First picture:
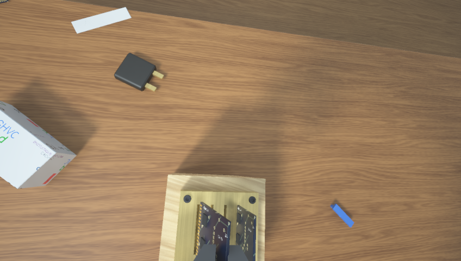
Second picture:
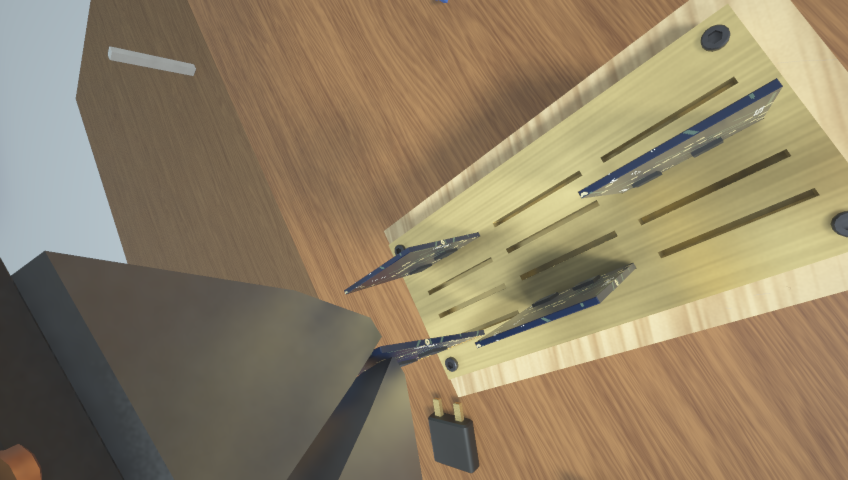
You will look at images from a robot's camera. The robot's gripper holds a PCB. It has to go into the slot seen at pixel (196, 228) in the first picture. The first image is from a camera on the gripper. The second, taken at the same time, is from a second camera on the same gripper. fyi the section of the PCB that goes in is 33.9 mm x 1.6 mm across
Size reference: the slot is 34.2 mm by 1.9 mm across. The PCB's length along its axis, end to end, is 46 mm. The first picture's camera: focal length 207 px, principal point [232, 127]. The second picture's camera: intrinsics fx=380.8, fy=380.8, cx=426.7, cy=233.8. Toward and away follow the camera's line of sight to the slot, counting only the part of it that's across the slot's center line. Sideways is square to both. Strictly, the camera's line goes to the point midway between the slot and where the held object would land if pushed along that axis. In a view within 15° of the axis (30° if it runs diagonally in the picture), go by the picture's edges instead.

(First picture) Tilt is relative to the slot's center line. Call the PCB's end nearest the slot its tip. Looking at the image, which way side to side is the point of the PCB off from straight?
Left
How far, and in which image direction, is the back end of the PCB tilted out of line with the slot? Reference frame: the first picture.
12° to the right
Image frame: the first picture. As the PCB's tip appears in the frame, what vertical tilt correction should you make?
Tip tilted down
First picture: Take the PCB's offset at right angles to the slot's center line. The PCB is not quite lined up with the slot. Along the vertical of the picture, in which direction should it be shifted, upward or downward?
Downward
